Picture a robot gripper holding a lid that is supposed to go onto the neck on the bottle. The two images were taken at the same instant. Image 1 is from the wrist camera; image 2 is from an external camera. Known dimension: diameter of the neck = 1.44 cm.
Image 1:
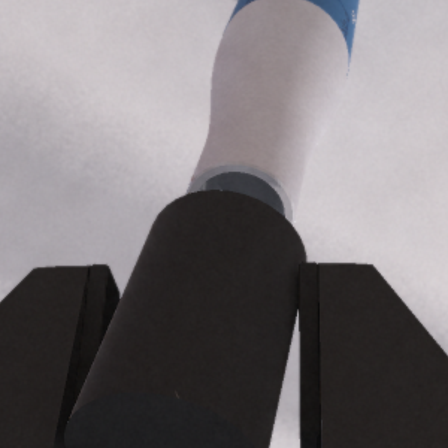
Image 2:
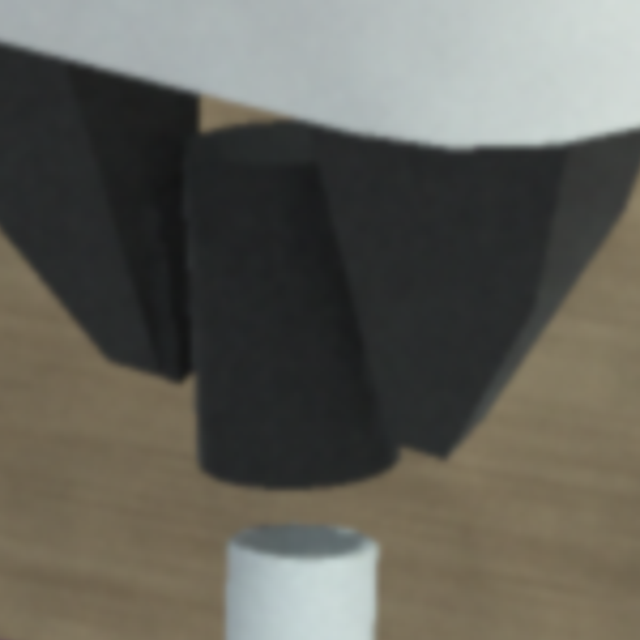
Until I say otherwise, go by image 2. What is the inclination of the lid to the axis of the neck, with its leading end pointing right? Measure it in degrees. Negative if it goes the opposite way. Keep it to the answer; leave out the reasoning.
3.8
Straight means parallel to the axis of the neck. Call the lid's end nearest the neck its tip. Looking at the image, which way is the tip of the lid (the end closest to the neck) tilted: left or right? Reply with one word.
right
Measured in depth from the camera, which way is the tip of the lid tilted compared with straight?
Away from the camera
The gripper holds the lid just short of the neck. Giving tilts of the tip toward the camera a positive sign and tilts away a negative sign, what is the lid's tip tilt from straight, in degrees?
-2.4°
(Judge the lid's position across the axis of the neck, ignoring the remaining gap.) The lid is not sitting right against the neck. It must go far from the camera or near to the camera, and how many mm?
Far from the camera, by 0.8 mm.
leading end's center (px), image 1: (228, 254)
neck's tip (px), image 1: (239, 211)
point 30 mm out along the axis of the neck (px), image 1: (192, 371)
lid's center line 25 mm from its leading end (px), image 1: (179, 410)
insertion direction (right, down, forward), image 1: [0.09, -0.63, 0.77]
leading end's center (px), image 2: (299, 462)
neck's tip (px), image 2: (302, 541)
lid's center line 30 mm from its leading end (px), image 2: (287, 155)
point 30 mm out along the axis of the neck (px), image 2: (312, 235)
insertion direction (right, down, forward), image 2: [-0.04, 0.96, 0.26]
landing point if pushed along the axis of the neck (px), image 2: (296, 543)
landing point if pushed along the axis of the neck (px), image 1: (239, 218)
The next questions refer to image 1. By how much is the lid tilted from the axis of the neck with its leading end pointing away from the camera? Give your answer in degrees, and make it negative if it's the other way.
-4.4
